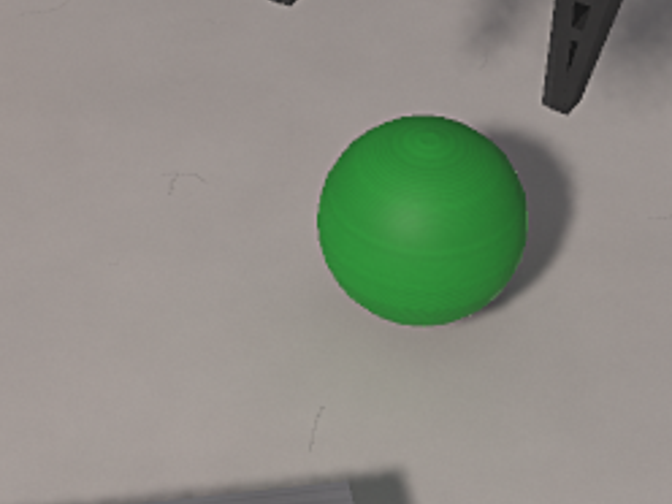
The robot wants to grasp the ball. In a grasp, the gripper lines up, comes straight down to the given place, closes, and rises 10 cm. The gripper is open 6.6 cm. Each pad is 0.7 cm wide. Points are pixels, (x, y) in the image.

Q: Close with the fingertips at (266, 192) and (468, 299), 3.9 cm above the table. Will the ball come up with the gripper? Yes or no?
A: No
